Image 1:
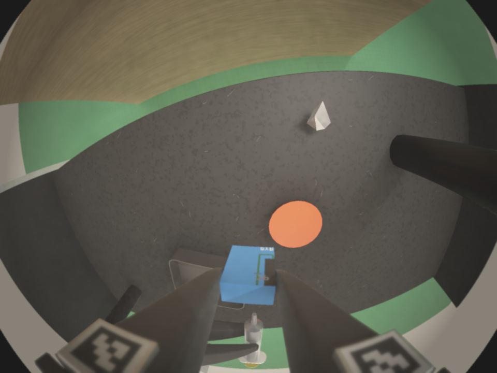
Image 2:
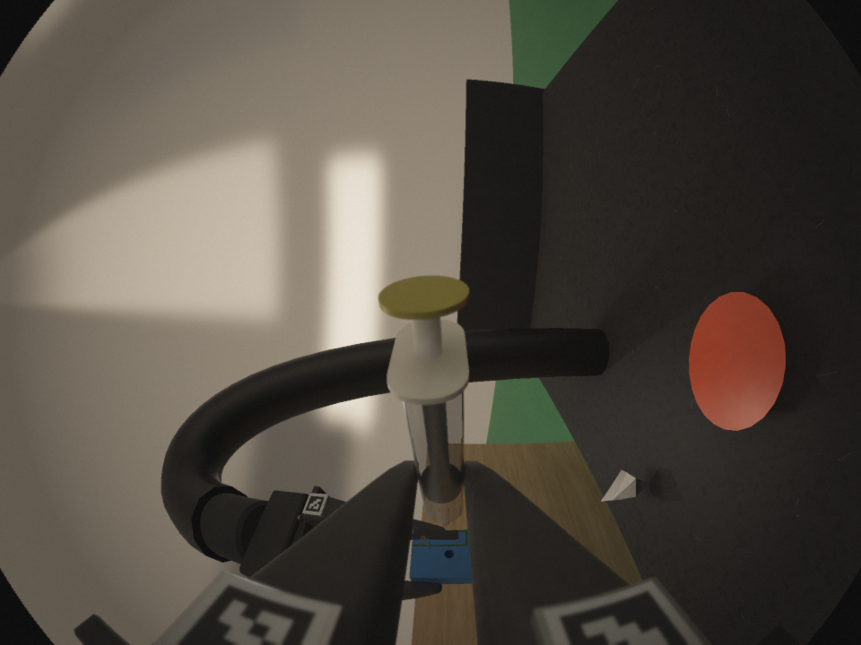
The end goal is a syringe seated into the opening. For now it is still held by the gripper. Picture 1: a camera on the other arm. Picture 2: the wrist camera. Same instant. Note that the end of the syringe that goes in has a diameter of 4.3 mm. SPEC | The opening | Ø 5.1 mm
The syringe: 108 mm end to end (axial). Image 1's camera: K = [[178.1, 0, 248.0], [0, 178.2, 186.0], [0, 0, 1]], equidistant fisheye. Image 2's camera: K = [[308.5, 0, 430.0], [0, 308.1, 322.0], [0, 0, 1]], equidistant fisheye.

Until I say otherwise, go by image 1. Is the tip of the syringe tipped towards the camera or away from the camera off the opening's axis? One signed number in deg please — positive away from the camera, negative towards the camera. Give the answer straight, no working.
0.0
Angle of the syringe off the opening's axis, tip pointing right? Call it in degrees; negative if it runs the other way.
0.0
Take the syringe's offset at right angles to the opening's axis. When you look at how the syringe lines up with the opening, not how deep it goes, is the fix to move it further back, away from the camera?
Yes
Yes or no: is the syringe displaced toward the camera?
Yes
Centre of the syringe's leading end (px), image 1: x=254, y=314
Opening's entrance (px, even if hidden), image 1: x=250, y=281
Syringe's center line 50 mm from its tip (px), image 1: x=252, y=341
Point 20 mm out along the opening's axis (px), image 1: x=249, y=300
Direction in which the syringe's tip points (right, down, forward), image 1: [0.01, -0.98, -0.22]
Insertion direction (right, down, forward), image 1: [0.01, -0.98, -0.22]
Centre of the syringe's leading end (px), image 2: x=445, y=522
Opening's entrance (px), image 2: x=449, y=554
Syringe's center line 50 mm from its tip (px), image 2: x=439, y=460
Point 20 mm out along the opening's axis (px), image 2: x=448, y=542
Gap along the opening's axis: 36.7 mm
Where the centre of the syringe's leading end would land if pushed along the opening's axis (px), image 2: x=448, y=547
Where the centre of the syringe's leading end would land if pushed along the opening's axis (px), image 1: x=255, y=282
